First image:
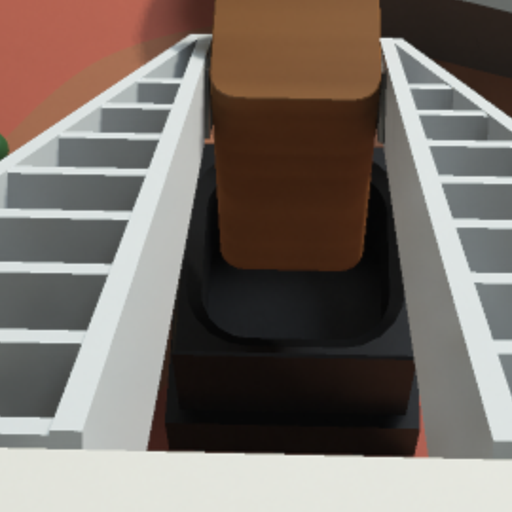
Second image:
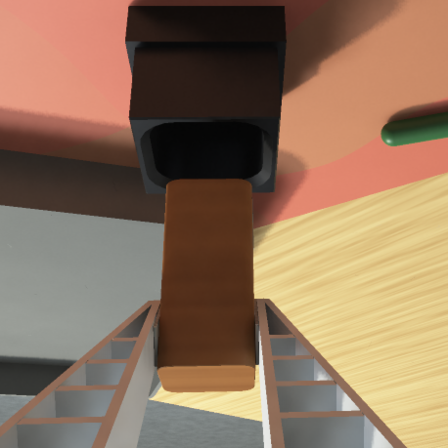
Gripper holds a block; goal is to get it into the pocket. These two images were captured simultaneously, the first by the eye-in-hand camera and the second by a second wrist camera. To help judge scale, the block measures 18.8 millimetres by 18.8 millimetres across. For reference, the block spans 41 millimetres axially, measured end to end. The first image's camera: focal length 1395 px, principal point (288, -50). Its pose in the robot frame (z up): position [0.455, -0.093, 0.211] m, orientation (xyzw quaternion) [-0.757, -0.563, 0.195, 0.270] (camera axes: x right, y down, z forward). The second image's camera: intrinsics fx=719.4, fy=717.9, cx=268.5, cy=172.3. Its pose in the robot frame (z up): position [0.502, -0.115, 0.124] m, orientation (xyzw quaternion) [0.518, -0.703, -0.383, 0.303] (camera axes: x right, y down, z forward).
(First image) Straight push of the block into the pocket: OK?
Yes. It's lined up and straight, so push it straight in.

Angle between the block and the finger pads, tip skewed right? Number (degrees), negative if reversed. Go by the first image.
0.0
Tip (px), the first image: (292, 206)
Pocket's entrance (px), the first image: (296, 244)
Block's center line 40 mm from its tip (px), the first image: (296, 33)
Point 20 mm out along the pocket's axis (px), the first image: (298, 172)
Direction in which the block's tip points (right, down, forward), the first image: [-0.01, 0.63, 0.78]
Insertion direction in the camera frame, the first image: [-0.01, 0.63, 0.78]
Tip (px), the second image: (210, 199)
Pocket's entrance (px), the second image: (208, 159)
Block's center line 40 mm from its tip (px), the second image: (207, 374)
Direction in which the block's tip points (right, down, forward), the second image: [-0.03, -0.85, 0.52]
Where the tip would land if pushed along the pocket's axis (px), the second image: (210, 159)
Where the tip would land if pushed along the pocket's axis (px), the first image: (291, 244)
